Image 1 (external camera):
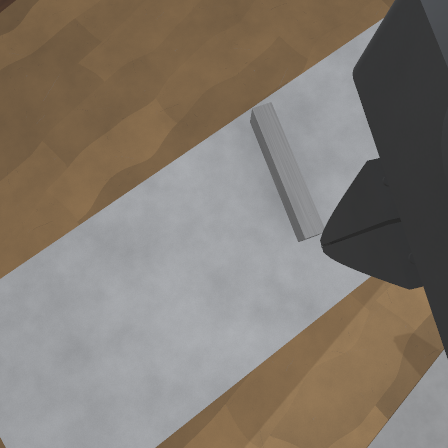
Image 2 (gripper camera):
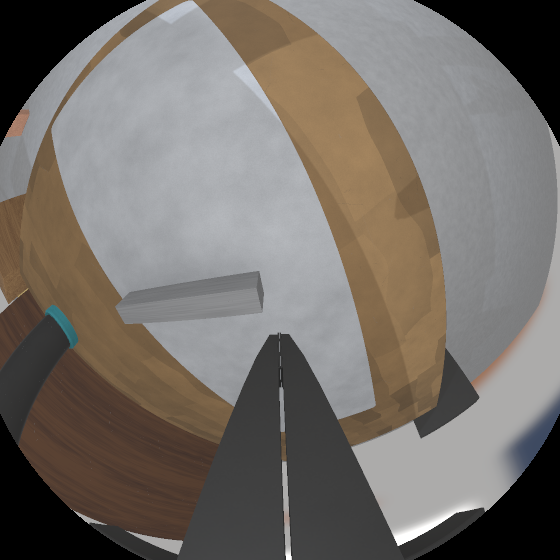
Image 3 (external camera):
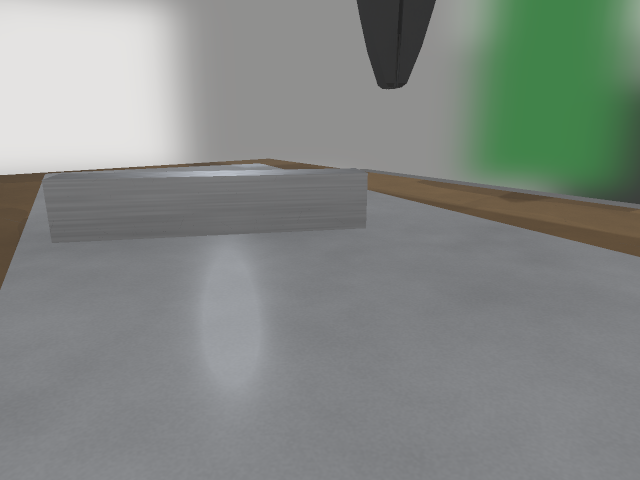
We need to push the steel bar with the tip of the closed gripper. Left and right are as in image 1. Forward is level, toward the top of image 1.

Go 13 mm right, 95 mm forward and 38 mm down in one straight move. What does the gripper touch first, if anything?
Nothing
